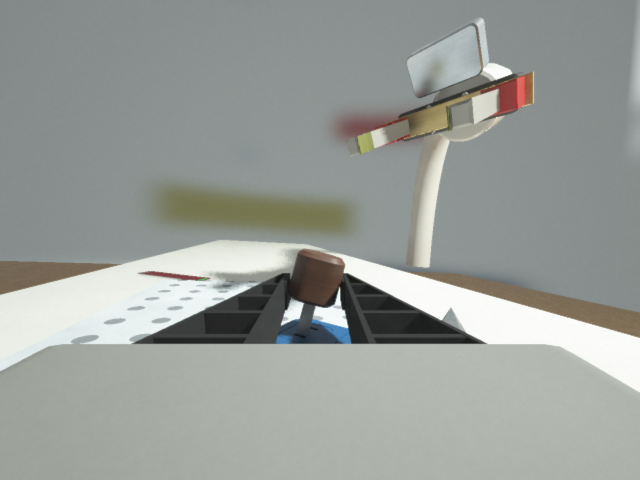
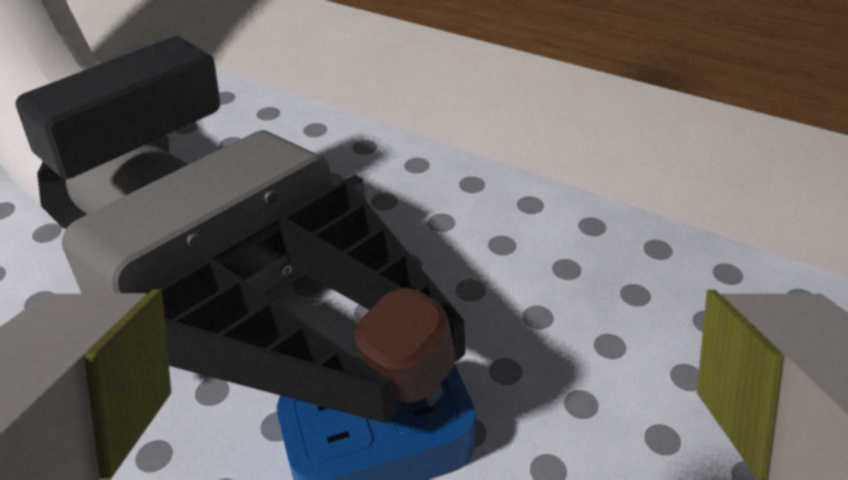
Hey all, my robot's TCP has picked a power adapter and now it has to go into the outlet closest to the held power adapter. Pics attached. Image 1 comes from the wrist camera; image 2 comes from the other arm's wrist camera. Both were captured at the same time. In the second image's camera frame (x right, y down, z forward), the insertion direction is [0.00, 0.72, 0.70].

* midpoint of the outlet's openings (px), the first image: [306, 331]
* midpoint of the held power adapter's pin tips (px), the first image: [302, 328]
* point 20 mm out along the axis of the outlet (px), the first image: [308, 295]
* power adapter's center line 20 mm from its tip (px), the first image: [312, 293]
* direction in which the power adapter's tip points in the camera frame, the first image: [-0.25, 0.97, 0.03]
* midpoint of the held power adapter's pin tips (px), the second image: [421, 389]
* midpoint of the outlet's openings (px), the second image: [417, 396]
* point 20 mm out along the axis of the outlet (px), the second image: [416, 359]
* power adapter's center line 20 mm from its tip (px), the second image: [411, 359]
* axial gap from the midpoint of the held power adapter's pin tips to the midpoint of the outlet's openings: 1.6 mm
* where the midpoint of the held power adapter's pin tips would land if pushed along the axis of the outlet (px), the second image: [421, 392]
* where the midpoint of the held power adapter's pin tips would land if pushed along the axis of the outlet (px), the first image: [302, 331]
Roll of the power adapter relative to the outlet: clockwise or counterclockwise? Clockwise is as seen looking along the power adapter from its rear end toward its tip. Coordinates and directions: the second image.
counterclockwise
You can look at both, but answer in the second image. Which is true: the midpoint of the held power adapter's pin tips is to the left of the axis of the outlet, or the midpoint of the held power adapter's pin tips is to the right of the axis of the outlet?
right
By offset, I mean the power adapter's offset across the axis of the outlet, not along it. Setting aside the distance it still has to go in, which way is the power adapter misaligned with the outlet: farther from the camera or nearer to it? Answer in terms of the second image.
Farther
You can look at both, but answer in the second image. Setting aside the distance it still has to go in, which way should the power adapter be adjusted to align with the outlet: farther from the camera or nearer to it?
Nearer
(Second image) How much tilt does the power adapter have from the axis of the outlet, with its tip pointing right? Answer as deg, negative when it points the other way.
8
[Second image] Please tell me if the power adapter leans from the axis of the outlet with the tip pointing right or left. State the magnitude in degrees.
8° right
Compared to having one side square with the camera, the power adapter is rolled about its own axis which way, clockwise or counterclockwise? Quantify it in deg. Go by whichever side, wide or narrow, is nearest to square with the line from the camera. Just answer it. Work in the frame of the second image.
32° counterclockwise
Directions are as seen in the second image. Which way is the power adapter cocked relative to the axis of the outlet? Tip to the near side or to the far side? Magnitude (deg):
8° to the far side
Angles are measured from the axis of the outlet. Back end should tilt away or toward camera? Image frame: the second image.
away
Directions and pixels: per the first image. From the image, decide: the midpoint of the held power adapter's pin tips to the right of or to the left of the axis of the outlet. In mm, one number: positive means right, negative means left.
-2.0
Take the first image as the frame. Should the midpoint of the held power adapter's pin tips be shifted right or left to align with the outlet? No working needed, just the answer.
right
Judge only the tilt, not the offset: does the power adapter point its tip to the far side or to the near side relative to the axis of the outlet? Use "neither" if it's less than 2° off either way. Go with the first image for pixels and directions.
neither
